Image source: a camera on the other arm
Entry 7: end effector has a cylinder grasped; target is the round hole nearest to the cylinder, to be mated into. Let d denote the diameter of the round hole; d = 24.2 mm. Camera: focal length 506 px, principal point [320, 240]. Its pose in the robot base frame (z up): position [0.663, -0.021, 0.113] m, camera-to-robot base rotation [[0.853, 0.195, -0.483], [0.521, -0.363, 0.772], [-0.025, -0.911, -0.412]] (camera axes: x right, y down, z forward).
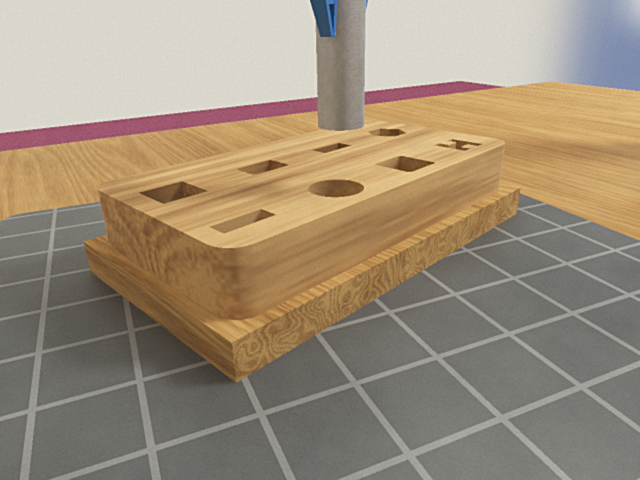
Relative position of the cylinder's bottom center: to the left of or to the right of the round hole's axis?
Right
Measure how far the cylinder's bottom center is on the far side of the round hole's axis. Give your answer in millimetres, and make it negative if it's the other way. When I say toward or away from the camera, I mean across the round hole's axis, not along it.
0.5
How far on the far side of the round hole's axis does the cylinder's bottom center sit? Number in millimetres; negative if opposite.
0.5
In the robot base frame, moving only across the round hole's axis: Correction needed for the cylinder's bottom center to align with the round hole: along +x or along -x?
-x
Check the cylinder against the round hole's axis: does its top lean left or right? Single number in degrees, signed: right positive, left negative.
0.1
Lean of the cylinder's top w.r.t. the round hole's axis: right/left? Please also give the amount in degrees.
Right, 0.1°
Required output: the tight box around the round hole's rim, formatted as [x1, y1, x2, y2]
[308, 179, 364, 197]
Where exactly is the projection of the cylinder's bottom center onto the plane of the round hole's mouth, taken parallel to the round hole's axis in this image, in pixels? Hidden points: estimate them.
[341, 187]
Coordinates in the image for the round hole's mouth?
[336, 187]
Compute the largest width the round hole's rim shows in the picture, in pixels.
56 px
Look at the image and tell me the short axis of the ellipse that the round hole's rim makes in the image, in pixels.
18 px
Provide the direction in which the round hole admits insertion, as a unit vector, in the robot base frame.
[0.00, 0.00, -1.00]
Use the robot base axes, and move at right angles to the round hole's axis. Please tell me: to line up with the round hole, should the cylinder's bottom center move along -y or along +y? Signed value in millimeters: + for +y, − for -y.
-1.6
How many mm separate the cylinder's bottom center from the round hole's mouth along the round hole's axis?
26.4 mm
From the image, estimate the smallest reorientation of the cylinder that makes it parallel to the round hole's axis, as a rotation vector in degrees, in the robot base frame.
[0, 0, 0]
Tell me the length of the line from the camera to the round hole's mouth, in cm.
21.9 cm
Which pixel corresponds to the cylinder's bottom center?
[341, 125]
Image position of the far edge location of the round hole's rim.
[336, 179]
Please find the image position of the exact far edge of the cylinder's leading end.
[340, 121]
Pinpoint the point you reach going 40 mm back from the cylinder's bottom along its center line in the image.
[340, 19]
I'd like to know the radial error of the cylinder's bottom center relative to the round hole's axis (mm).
2.4 mm
